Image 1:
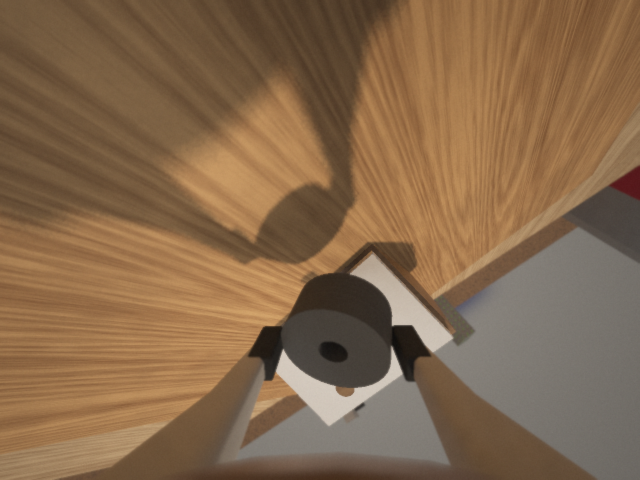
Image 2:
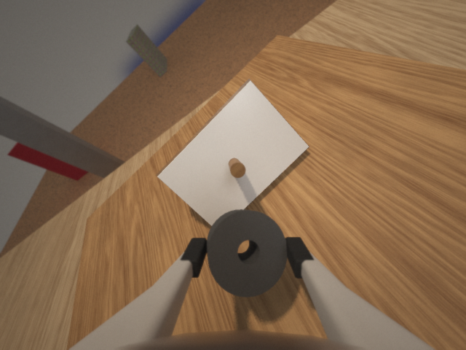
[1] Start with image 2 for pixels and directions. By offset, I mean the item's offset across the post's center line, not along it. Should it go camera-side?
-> Yes.

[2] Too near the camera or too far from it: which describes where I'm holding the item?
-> Too far from it.

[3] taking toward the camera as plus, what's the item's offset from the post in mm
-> -36.1 mm

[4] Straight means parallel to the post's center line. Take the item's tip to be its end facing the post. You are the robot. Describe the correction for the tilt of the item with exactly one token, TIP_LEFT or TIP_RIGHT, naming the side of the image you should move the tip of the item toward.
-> TIP_RIGHT

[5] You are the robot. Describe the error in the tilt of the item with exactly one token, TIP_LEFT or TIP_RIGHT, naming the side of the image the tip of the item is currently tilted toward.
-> TIP_LEFT

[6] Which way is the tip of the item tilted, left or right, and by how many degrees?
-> Left, 11 degrees

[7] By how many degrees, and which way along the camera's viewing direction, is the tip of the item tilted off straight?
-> 17° away from the camera

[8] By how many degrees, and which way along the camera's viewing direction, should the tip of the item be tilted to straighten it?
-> 17° toward the camera

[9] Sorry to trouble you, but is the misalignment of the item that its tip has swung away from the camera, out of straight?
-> Yes
